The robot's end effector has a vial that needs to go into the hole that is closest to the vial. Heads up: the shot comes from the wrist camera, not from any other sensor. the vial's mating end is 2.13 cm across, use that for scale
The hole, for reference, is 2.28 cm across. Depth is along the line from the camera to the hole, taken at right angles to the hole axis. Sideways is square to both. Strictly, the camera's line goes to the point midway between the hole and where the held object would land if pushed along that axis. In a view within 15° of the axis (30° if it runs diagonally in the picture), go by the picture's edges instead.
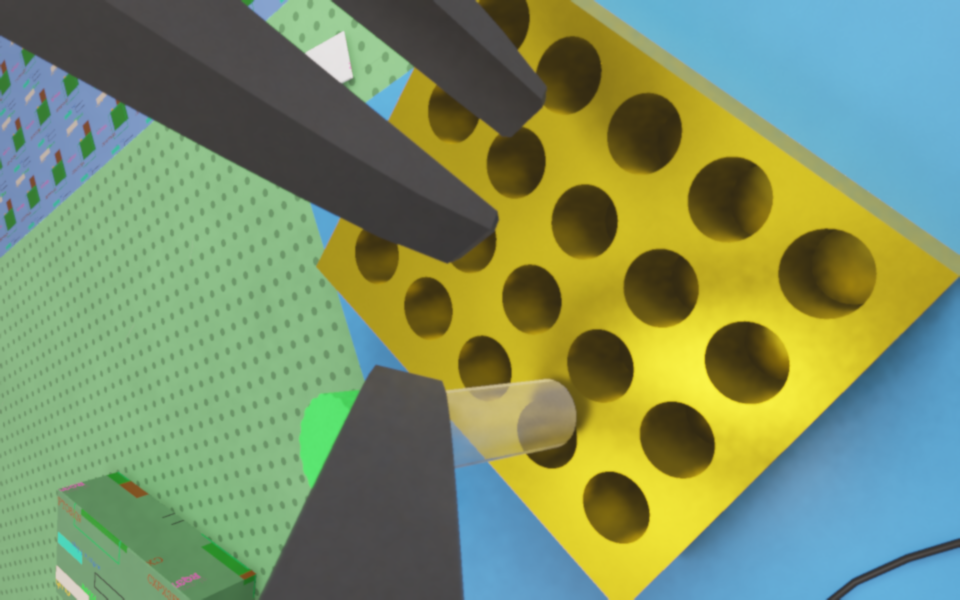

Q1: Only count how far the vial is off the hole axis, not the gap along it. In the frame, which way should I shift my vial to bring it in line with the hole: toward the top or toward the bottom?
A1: bottom
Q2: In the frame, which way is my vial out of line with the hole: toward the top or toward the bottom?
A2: top
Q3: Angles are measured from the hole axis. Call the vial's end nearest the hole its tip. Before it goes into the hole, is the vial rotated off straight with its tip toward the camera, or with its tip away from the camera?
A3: It's rotated with its tip toward the camera.
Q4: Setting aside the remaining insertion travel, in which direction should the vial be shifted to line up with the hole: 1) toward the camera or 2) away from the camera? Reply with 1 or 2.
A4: 2
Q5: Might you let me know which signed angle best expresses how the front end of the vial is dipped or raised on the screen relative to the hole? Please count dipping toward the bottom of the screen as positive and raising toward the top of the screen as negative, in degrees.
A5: +9°
